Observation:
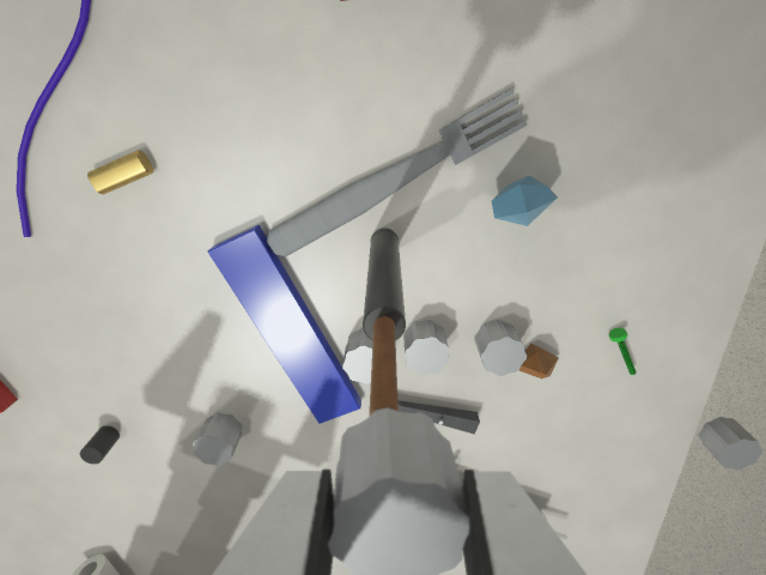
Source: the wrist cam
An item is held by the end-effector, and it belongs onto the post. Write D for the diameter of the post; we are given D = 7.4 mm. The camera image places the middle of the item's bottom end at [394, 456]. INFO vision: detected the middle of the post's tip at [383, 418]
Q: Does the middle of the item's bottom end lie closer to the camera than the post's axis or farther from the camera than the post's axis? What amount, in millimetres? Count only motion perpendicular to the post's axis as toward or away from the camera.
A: 0 mm
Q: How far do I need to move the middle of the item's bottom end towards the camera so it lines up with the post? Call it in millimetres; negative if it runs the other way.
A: 0
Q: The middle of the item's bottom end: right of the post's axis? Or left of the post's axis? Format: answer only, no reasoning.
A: Right
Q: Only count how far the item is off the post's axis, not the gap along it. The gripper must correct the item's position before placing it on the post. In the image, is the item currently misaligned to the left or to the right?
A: To the right
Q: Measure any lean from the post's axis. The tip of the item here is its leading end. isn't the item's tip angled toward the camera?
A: no
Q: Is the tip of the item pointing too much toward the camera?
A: No
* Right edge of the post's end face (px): [398, 418]
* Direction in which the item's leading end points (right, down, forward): [-0.02, -0.31, 0.95]
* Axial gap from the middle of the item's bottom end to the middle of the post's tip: 13 mm
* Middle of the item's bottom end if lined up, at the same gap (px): [383, 457]
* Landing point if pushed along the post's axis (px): [393, 418]
